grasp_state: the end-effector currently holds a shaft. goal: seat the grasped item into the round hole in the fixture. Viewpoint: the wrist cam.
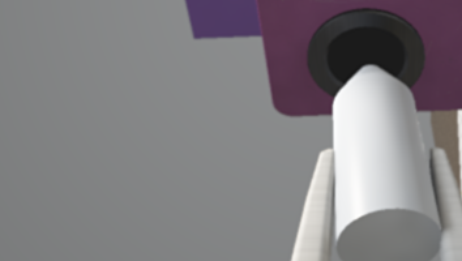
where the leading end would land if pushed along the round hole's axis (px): (369, 58)
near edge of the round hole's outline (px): (364, 29)
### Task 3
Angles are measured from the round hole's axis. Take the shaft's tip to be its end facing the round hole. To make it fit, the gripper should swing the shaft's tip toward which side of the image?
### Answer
Right
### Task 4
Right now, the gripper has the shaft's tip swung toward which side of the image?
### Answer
Left
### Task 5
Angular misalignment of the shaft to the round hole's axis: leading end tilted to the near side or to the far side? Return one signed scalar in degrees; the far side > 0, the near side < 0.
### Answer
0
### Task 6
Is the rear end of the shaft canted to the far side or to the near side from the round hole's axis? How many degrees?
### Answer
0 degrees
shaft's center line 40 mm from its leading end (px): (385, 203)
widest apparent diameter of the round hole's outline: 78 px
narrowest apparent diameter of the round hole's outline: 62 px
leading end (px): (370, 74)
